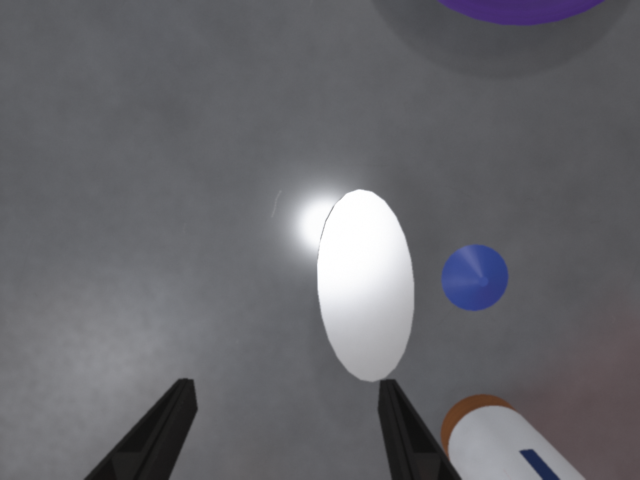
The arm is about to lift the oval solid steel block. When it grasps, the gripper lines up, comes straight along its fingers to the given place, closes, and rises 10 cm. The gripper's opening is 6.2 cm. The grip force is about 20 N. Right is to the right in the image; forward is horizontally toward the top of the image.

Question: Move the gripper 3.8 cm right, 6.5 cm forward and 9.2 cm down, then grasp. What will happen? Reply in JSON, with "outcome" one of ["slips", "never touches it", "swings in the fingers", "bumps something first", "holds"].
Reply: {"outcome": "slips"}

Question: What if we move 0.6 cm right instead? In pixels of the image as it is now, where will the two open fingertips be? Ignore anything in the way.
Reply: (214, 393) and (395, 394)

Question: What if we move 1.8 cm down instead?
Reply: (213, 369) and (370, 369)
